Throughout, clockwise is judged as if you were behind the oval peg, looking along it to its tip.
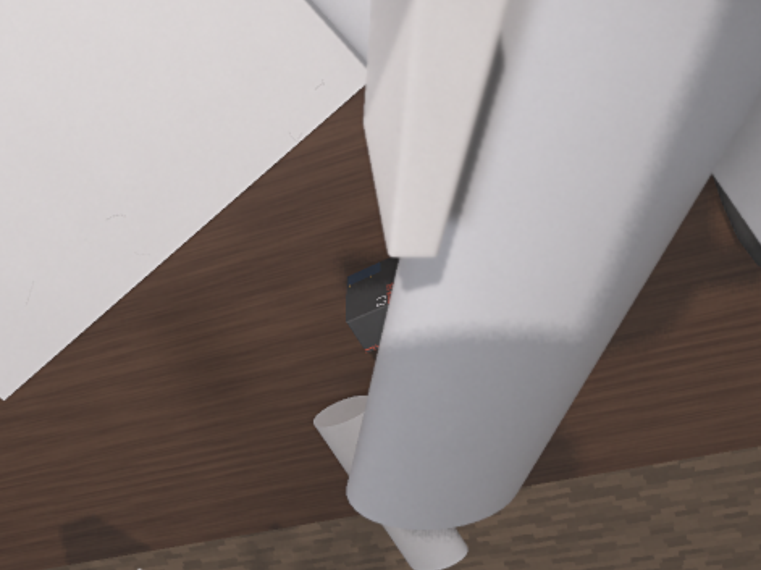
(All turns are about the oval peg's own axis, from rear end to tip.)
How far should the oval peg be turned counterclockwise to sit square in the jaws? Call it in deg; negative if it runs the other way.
-8
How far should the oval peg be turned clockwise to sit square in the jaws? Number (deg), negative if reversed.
8
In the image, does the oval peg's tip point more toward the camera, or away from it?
away
